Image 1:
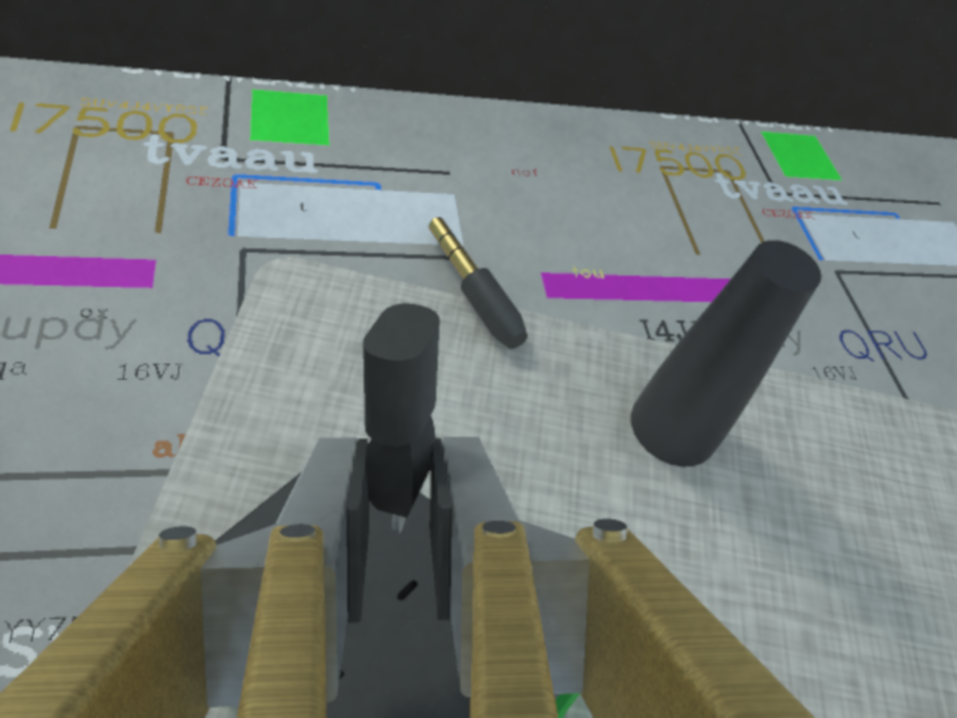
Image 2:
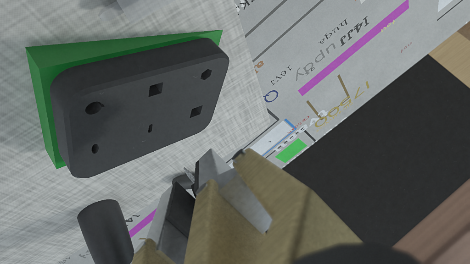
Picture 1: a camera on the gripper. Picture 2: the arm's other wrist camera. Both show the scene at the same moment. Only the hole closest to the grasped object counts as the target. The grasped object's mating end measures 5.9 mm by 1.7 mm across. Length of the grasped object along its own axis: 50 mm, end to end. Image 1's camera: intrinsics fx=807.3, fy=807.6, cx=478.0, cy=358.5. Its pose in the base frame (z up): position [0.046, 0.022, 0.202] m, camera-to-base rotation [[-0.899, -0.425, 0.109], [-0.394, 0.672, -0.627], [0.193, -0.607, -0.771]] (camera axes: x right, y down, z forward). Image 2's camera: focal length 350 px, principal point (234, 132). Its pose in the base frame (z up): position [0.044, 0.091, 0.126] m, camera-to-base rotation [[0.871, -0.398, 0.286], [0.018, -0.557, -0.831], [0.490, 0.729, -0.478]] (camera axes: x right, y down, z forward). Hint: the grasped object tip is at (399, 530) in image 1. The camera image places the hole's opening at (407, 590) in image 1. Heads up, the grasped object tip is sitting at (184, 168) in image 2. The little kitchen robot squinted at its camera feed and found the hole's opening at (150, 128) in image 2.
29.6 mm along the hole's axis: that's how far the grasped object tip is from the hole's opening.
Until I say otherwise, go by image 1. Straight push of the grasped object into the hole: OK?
No. Tilt the grasped object's tail end 9° to the near side, pivoting on its tip. Roll it 22° clockwise, as seen from its tail end. Move the grasped object 2 mm right and 2 mm to the far side. Then push it straight in.

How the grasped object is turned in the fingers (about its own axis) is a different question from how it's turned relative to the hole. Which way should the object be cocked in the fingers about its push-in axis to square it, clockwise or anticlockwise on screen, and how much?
anticlockwise, 21°
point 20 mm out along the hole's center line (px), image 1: (408, 545)
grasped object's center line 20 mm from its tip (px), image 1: (400, 459)
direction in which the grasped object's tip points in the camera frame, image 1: [-0.07, 0.79, 0.60]
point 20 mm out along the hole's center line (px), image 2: (172, 157)
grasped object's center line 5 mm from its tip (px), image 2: (190, 176)
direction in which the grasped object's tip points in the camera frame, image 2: [-0.65, -0.72, 0.25]
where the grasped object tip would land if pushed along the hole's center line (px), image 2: (150, 124)
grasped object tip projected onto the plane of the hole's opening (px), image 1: (398, 599)

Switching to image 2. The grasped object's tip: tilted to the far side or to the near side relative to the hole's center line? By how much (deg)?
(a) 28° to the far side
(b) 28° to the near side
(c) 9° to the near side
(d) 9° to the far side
c

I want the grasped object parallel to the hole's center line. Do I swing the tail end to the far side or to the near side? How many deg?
near side, 9°
